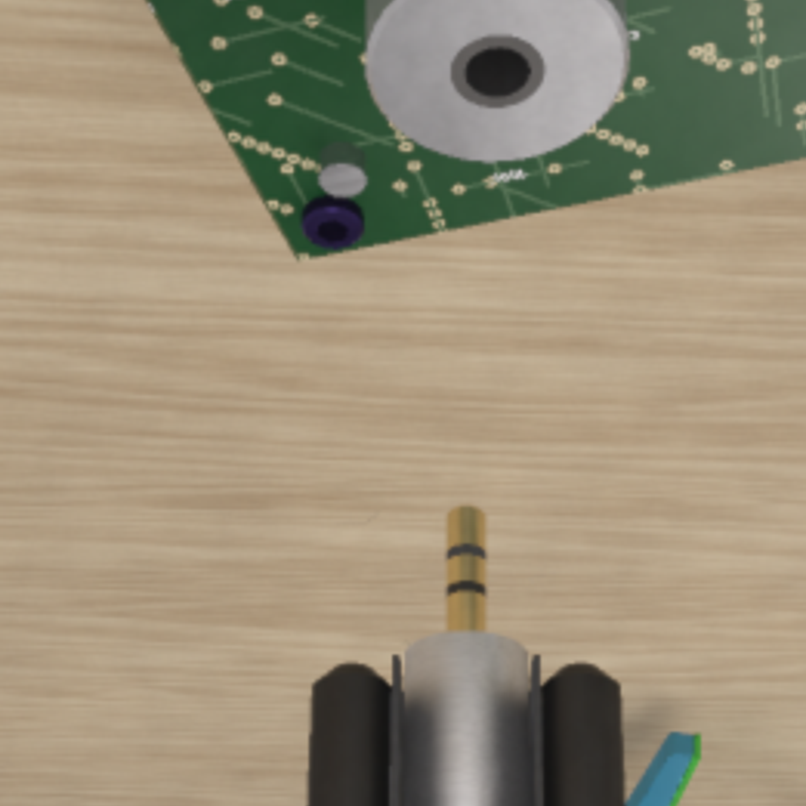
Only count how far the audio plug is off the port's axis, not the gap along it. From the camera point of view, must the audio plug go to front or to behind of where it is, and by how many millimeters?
To front, 41.0 mm
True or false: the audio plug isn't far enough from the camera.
False
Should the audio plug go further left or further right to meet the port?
right
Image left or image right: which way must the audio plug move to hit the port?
Image right
